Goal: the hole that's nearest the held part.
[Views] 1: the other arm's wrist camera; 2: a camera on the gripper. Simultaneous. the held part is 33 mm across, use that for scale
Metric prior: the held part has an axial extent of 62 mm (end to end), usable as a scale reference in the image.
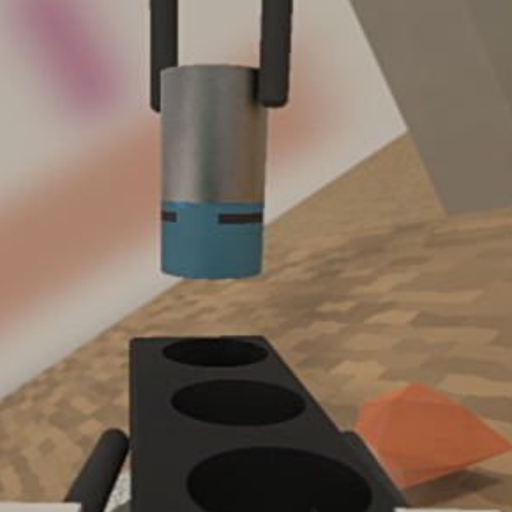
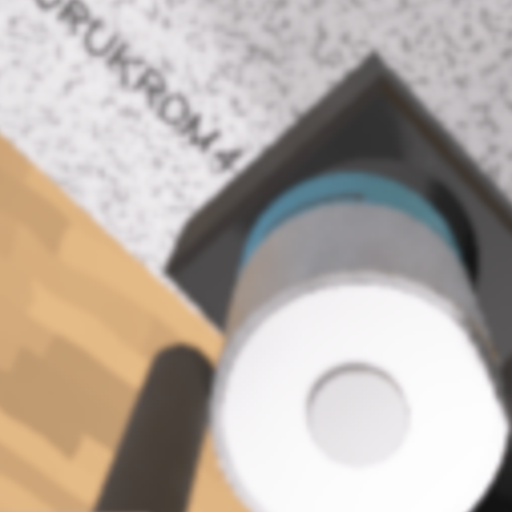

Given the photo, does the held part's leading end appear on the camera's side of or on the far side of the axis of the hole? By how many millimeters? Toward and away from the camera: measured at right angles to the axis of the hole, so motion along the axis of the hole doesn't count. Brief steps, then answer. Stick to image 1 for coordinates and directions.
Image 1: tip at [211, 271], hole at [214, 351]
Image 2: tip at [350, 280], hole at [374, 262]
Let g be the gap along the axis, d the offset away from image 1's camera, and s the offset to the right in image 1
s ≈ -1.8 mm
In image 1 it looks 26.0 mm out along the axis: 0.96 g + 0.27 d = 26.0
In image 2 it looks 2.3 mm out along the axis: 0.23 g - 0.86 d - 0.44 s = 2.3
Solving: g = 25.6 mm, d = 5.1 mm
=> far side, 5.1 mm
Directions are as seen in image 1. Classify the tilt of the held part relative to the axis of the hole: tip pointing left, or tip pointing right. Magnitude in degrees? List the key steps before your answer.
Tip at [211, 271]
50 mm back along its center line: [214, 110]
If it were straight, that would be at [214, 110]
The difference has a component of 0.0 px right
At about 3.26 px/mm, that's 0.0 / 3.26 = 0.0 mm
Its tail end leans asin(0.0 / 50) = 0° that way
=> 0°
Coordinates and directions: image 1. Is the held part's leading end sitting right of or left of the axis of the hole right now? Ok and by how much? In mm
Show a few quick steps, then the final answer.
Tip at [211, 271], hole at [214, 351]
Gap along the axis ≈ 25.6 mm
Pushed straight in, it lands at [209, 347]
Its miss has a component of 5.3 px left
Scale that way ≈ 3.02 px/mm
Offset = 5.3 / 3.02 = 1.8 mm
=> left, 1.8 mm
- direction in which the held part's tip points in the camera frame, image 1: [-0.01, 0.97, 0.25]
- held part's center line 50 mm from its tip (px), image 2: [356, 384]
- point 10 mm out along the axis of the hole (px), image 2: [376, 276]
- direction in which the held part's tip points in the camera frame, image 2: [0.03, -0.17, 0.99]
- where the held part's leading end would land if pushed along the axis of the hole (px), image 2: [348, 243]
